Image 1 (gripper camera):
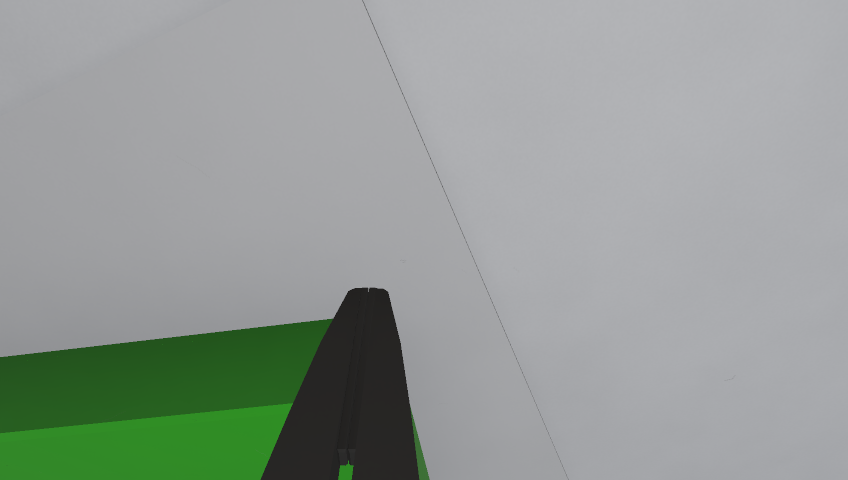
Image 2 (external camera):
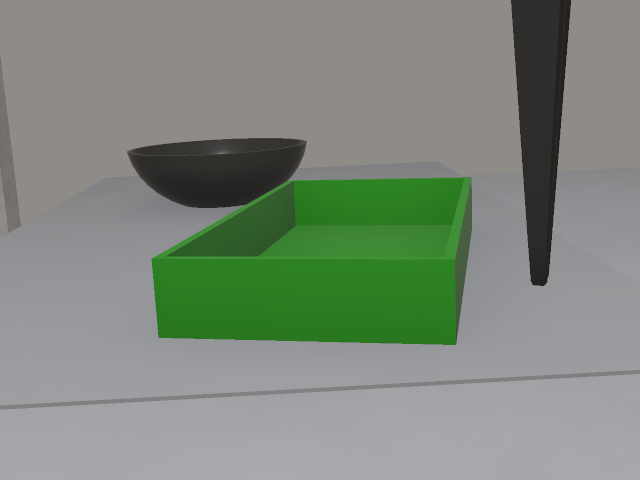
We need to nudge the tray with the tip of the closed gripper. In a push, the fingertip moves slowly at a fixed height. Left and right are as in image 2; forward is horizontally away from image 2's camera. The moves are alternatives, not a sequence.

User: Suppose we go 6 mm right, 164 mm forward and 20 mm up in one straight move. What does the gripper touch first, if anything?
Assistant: Nothing

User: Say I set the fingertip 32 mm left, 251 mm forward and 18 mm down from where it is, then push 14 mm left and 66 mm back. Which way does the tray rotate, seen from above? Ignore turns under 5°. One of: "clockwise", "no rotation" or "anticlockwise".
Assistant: no rotation

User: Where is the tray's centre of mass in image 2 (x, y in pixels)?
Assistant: (349, 252)
